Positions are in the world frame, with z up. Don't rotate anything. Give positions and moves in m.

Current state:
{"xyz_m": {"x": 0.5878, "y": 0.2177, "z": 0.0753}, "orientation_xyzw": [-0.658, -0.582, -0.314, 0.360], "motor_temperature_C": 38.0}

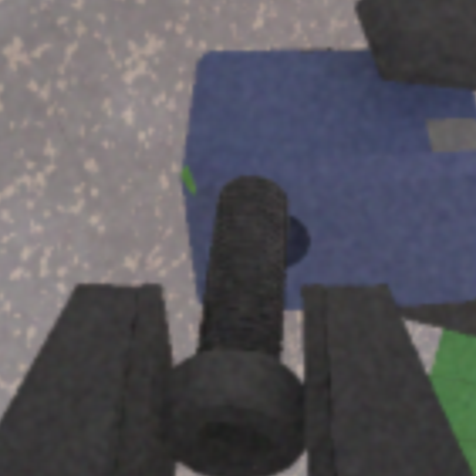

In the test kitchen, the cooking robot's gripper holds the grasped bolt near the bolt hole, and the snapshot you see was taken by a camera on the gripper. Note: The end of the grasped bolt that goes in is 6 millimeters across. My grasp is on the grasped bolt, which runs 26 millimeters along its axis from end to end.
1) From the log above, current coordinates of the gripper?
{"x": 0.5878, "y": 0.2177, "z": 0.0753}
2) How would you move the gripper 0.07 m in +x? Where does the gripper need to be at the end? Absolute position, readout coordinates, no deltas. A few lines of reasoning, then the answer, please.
Now at {"x": 0.5878, "y": 0.2177, "z": 0.0753}
Move by {"x": 0.0700, "y": 0.0000, "z": 0.0000}
x: 0.5878 + 0.0700 = 0.6578
y: 0.2177 + 0.0000 = 0.2177
z: 0.0753 + 0.0000 = 0.0753
Answer: {"x": 0.6578, "y": 0.2177, "z": 0.0753}
